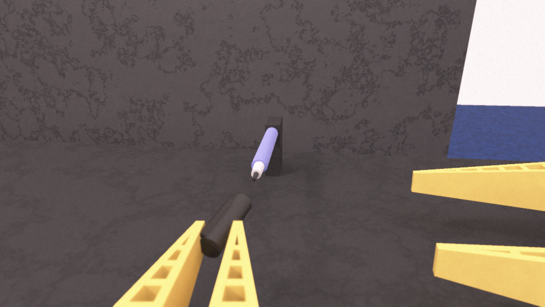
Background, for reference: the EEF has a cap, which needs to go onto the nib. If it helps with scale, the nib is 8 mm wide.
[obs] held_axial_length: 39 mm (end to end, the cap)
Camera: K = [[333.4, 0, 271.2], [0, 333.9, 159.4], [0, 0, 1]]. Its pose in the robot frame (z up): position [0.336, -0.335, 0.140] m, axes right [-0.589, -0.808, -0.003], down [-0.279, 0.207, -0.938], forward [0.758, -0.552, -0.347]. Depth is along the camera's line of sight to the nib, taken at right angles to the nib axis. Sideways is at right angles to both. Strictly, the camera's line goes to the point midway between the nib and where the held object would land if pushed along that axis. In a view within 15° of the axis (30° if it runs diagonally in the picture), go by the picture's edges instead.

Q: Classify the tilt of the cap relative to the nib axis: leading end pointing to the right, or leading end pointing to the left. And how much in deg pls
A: right, 10 deg

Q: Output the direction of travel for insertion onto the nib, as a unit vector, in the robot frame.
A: [0.74, -0.67, 0.00]

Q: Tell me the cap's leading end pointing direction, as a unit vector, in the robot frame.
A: [0.57, -0.81, 0.11]

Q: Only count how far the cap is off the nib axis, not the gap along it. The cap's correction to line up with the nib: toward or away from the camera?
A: Away

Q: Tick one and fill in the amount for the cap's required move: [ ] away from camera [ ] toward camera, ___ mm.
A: Away from camera, 4.2 mm

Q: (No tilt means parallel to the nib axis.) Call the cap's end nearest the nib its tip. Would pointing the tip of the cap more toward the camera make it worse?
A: Yes

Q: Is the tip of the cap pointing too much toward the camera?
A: Yes
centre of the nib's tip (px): (253, 180)
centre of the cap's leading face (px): (242, 202)
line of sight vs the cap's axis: 42 deg
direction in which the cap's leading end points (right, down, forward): [0.32, -0.43, 0.84]
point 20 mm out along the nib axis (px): (248, 192)
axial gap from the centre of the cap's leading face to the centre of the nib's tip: 40.9 mm
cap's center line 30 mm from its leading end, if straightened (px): (230, 231)
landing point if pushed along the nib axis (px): (254, 174)
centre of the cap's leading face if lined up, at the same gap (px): (242, 209)
